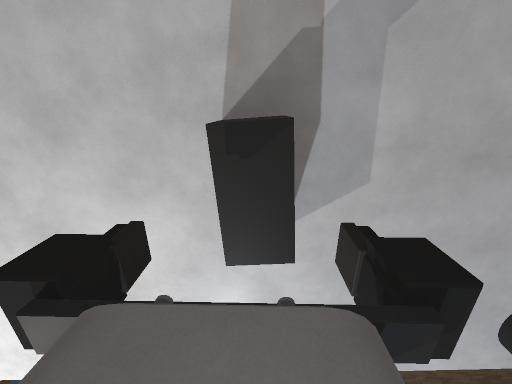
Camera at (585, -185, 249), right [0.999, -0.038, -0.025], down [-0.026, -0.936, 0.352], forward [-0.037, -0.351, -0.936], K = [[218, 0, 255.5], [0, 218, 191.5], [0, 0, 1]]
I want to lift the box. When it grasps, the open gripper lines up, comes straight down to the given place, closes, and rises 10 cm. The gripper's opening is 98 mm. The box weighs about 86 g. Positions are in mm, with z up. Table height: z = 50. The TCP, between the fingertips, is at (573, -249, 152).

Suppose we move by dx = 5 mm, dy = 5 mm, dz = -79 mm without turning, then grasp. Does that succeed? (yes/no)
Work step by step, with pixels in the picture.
Open fingertips: (197, 183) and (312, 184)
Their height above the table: 24 mm
Way in: clear.
The fingers overlap it by 35 mm from their tips.
Width at the pads: 55 mm
Once gripped, the pads press on it head-on.
Weight: about 86 g
Center of mass: (256, 187), 2 mm horizontally from the middle of where it's gripped
The pads can hold that.
Answer: yes

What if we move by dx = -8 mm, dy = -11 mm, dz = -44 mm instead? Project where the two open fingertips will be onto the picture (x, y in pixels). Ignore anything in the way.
(170, 219) and (305, 221)

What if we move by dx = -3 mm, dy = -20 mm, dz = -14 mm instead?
(161, 256) and (321, 258)

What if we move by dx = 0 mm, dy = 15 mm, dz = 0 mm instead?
(142, 216) and (340, 217)

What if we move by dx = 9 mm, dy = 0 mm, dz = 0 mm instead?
(165, 240) and (355, 242)

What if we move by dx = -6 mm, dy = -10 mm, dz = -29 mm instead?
(164, 230) and (312, 231)

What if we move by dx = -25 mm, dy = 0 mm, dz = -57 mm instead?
(152, 200) and (279, 200)

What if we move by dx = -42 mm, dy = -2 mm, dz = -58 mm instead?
(131, 202) and (257, 202)

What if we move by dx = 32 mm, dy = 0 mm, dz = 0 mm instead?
(208, 239) and (401, 241)
